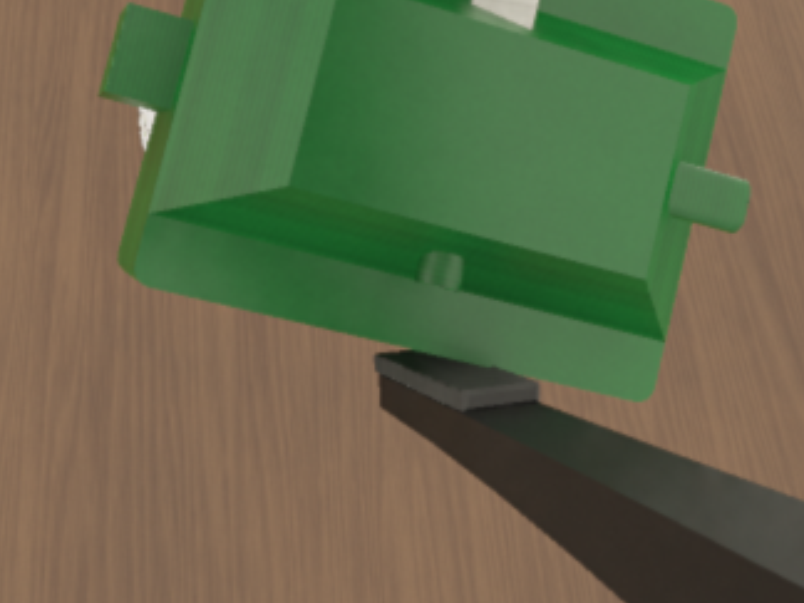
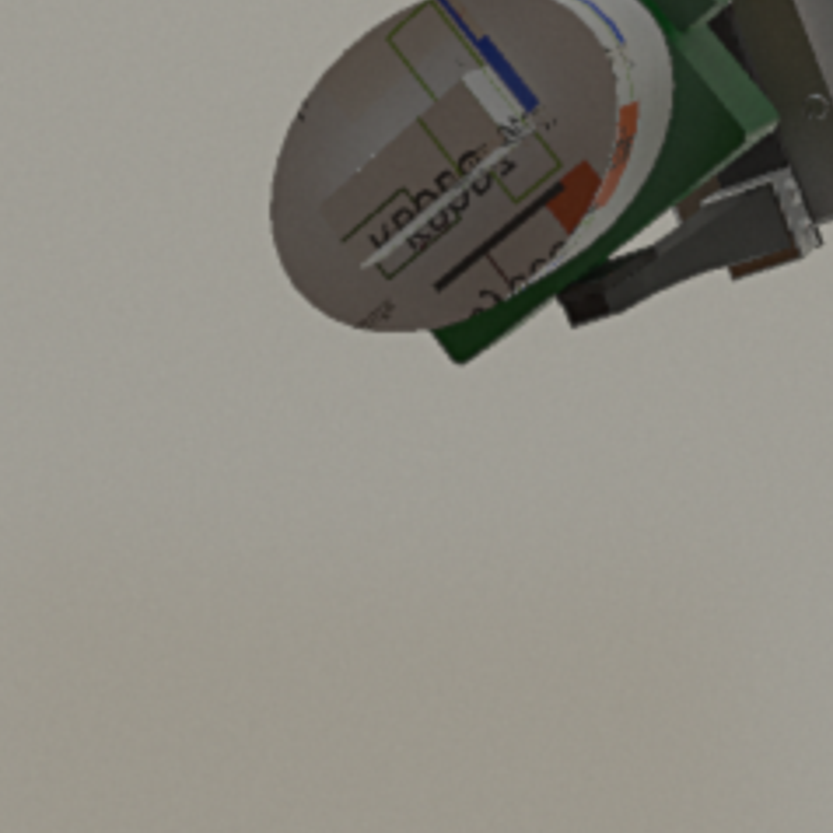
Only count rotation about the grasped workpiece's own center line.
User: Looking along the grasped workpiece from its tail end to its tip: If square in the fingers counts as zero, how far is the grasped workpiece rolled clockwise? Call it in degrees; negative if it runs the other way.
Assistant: 18.4
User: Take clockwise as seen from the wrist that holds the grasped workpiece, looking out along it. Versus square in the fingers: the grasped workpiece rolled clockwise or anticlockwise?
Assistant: Clockwise
